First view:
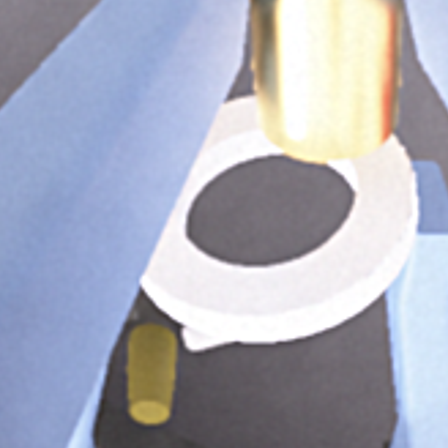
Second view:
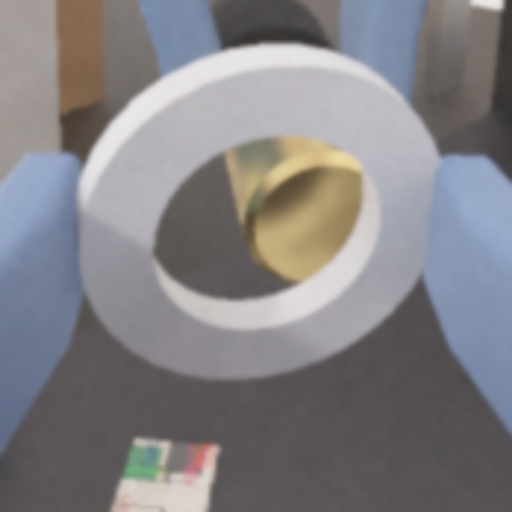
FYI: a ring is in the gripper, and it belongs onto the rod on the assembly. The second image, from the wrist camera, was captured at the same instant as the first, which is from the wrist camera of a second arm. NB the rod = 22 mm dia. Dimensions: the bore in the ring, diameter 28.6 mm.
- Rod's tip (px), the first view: [327, 122]
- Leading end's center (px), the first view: [265, 193]
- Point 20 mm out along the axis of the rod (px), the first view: [328, 211]
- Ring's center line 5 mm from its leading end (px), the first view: [270, 213]
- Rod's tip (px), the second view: [323, 225]
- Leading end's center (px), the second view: [257, 212]
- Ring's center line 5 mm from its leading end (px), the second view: [267, 234]
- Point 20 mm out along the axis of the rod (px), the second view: [354, 307]
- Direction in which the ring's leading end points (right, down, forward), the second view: [-0.30, -0.53, 0.80]
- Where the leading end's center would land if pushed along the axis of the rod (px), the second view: [249, 183]
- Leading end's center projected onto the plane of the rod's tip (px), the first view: [262, 156]
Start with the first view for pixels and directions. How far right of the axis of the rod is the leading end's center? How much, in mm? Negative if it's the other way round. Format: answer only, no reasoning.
-10.1
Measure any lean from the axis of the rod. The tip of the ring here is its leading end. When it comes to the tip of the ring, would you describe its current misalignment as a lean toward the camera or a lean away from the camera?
Toward
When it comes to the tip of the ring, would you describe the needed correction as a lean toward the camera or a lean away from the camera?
Away
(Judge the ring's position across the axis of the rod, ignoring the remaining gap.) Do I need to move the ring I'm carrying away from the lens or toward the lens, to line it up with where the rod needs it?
I need to move it away from the lens.
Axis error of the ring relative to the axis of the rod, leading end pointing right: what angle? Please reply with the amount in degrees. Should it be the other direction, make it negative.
-7
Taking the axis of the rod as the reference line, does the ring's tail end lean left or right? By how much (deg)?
Right, 7°
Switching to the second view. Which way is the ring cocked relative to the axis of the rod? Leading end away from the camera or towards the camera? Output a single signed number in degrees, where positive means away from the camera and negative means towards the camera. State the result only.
-7
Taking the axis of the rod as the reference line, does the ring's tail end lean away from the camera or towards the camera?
Away
